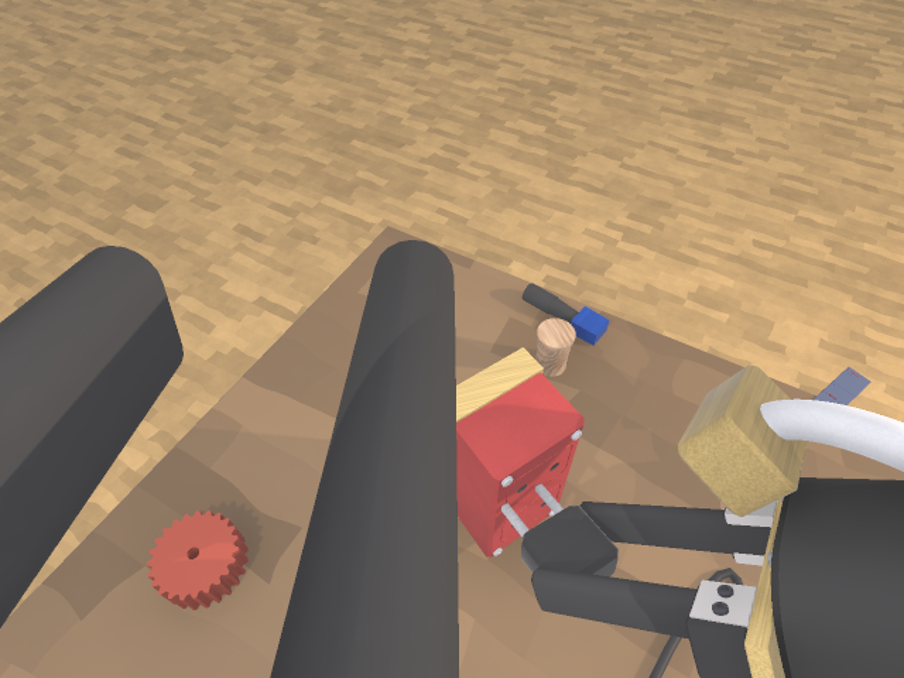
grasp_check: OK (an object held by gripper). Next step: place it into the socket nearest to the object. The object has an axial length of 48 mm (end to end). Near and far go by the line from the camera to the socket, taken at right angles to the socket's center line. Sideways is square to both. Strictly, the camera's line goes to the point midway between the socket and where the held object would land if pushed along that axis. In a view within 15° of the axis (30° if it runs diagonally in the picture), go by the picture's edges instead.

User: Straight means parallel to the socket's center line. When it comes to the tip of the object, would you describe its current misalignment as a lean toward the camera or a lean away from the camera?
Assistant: Away
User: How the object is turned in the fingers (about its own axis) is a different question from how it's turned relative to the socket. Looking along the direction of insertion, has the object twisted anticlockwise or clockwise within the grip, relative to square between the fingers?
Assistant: anticlockwise
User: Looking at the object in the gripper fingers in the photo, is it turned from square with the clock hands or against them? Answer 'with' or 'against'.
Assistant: against
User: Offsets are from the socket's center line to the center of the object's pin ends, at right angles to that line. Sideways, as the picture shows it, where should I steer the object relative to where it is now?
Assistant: Further right
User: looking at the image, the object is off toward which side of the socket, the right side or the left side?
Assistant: the left side
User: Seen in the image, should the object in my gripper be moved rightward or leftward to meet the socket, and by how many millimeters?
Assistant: Rightward, 11.5 mm
